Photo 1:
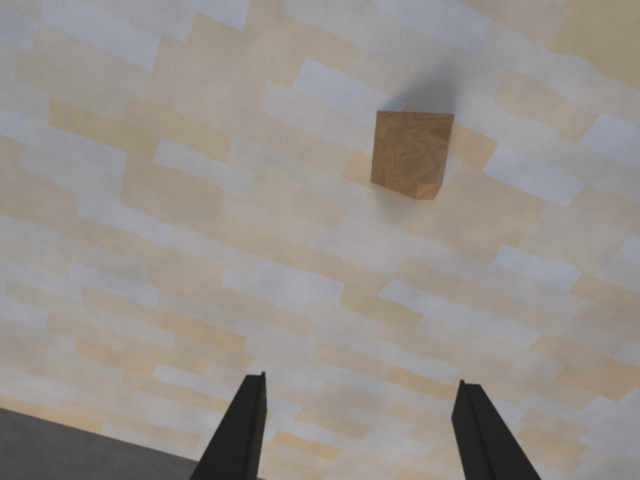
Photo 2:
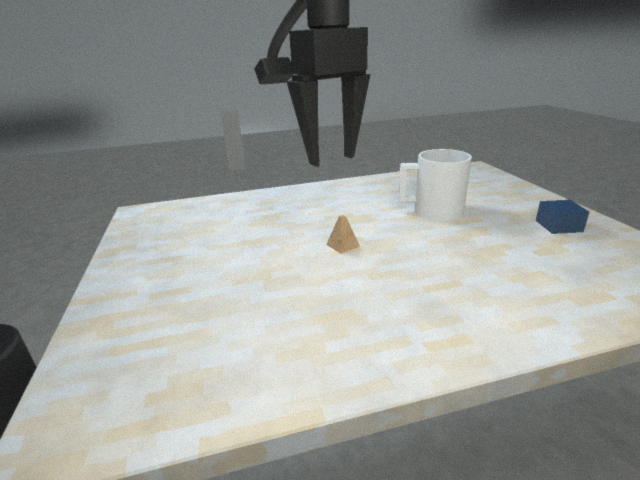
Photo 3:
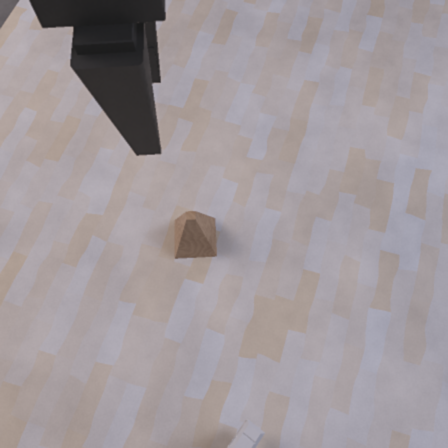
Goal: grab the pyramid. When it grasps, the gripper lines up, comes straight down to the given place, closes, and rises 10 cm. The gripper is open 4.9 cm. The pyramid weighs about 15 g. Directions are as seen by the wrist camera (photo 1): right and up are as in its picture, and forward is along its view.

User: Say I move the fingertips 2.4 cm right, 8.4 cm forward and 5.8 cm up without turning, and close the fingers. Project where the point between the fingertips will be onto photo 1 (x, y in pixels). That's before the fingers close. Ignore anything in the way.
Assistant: [400, 197]

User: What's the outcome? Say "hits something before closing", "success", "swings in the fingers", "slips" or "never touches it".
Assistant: success
